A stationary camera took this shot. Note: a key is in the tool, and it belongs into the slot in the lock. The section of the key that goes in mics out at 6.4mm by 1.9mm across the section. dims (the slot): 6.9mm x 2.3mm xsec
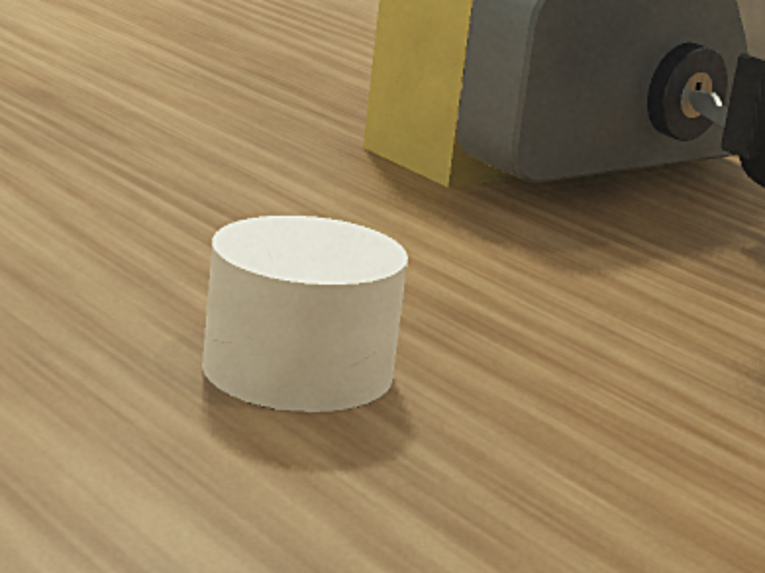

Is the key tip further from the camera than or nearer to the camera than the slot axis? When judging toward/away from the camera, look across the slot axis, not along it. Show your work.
Tip at [691, 93], slot at [696, 95]
Gap along the axis ≈ 0.3 mm
Pushed straight in, it lands at [690, 93]
Its miss has a component of 6.4 px nearer to the camera
Scale that way ≈ 2.33 px/mm
Offset = 6.4 / 2.33 = 2.7 mm
So: Nearer
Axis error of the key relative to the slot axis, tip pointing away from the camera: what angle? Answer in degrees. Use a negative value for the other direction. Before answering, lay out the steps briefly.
If it were straight, the key would be seen about 52° from end-on
It's seen about 56° from end-on
Its rear end leans 56 - 52 = 4° further from the camera, so its tip points nearer to the camera
So: -4
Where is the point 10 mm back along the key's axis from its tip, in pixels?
[719, 109]
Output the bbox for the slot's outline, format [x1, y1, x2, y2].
[691, 82, 701, 107]
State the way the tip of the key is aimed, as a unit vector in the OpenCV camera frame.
[-0.65, -0.45, 0.61]
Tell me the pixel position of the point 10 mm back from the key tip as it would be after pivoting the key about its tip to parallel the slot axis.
[720, 103]
